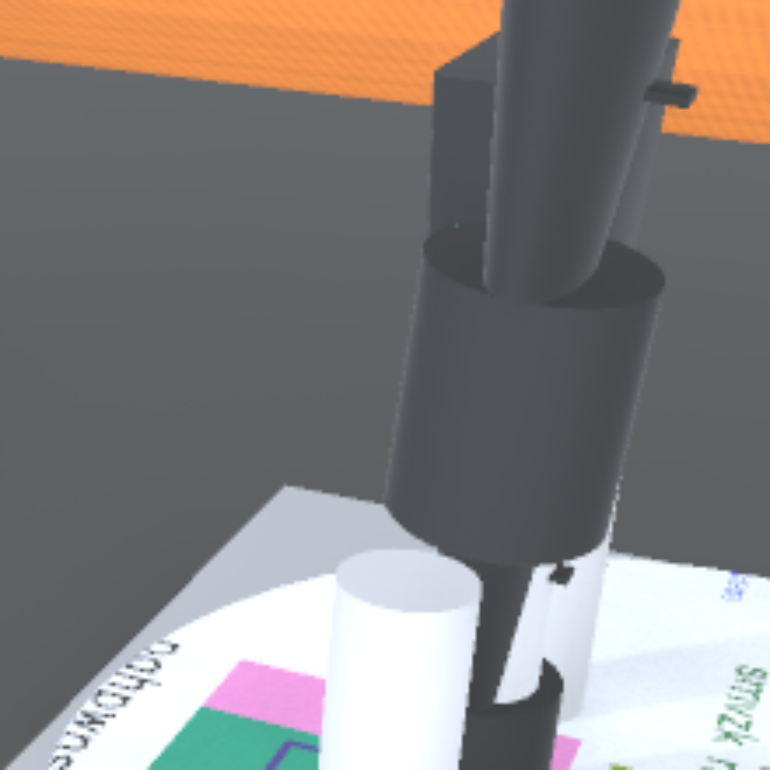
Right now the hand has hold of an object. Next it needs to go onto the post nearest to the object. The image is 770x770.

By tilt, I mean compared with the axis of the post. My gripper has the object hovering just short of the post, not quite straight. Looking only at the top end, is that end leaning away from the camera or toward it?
Toward the camera.

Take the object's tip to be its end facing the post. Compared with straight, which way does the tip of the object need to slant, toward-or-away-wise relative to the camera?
Toward the camera

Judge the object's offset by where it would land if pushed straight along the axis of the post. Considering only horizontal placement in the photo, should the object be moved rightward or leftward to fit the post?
It should be moved leftward.

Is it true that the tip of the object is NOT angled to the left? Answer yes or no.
no

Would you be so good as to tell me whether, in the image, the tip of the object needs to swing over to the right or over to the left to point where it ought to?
It needs to swing 3.0° over to the right.

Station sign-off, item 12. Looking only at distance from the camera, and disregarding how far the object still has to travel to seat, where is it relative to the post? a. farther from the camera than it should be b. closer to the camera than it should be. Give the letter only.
b
